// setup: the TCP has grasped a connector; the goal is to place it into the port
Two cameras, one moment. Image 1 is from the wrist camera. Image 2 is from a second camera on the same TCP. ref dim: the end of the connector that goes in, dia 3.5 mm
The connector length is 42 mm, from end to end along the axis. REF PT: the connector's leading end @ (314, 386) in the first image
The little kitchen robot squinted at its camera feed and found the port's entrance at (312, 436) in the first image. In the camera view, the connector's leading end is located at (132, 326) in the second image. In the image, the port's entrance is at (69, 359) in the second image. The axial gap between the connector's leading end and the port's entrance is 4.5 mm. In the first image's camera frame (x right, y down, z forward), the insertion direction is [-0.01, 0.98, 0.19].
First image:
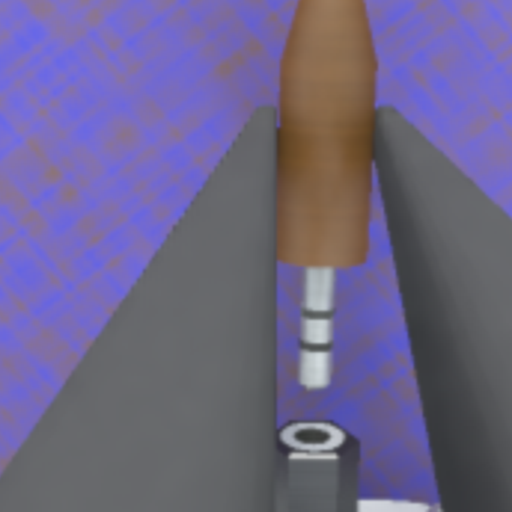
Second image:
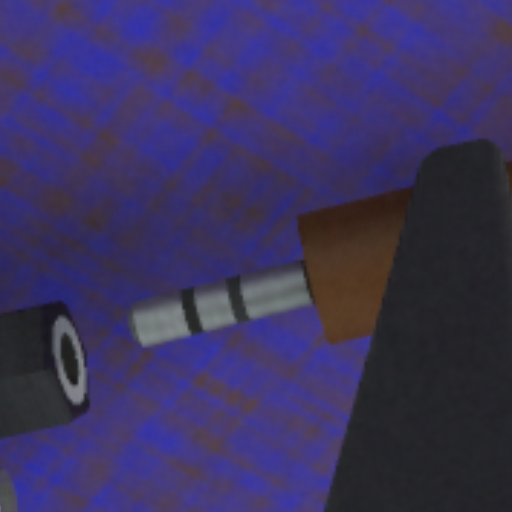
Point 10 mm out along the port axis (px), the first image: (314, 347)
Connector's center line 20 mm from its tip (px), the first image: (322, 201)
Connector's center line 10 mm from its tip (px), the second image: (262, 293)
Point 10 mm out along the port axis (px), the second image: (200, 330)
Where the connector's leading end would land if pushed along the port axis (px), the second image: (75, 339)
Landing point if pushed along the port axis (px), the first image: (313, 425)

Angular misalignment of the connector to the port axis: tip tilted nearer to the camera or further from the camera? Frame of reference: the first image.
Nearer

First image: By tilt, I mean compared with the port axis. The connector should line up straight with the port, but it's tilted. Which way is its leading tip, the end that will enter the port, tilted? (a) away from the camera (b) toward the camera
b

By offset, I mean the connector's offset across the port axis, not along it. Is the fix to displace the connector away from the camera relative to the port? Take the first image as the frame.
No
